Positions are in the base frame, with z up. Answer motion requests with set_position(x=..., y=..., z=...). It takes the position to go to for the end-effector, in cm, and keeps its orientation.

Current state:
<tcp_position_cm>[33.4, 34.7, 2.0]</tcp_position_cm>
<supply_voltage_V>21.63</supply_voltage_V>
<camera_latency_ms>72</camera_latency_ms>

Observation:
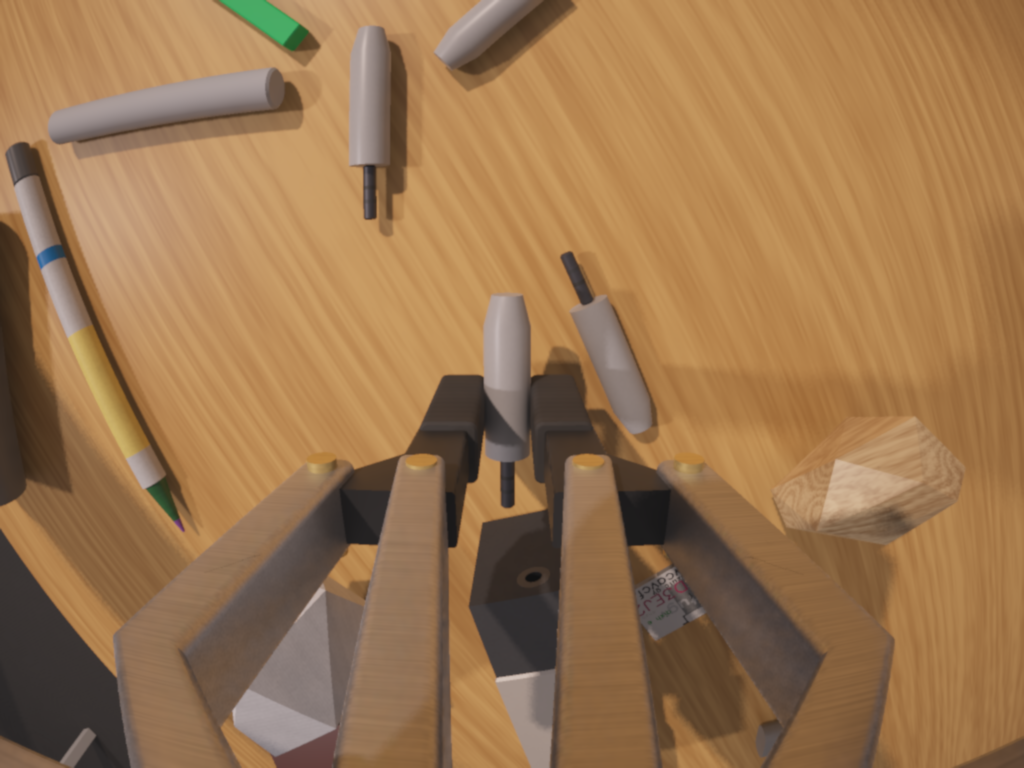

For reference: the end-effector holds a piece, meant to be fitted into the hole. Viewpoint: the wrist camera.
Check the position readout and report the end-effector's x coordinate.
33.4 cm

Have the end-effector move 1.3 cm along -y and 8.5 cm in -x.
set_position(x=24.9, y=33.4, z=2.0)
